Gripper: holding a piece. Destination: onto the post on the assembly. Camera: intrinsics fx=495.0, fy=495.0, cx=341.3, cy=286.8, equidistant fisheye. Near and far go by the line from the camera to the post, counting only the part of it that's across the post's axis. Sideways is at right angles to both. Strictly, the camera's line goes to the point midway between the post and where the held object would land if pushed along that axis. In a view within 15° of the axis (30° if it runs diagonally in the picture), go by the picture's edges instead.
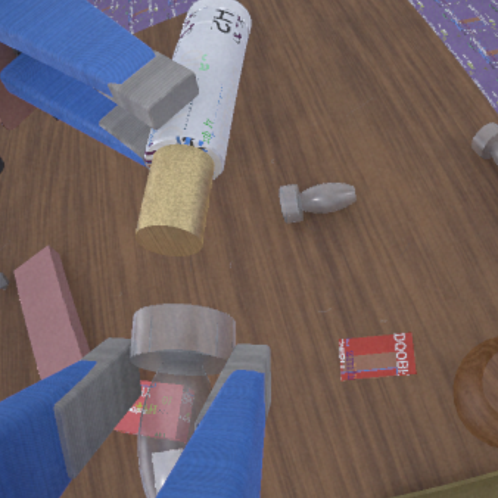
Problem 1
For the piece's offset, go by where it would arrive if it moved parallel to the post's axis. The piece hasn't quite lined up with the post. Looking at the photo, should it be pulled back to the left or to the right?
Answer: It should be pulled back to the left.

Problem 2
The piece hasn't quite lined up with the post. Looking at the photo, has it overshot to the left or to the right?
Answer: It has overshot to the right.

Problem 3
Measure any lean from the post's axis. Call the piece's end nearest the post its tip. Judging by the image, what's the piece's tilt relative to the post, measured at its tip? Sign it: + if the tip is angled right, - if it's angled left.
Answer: -3°

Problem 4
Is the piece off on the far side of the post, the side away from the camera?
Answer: Yes

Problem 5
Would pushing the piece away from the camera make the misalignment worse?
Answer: Yes

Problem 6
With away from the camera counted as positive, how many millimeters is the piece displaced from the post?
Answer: 9.9 mm
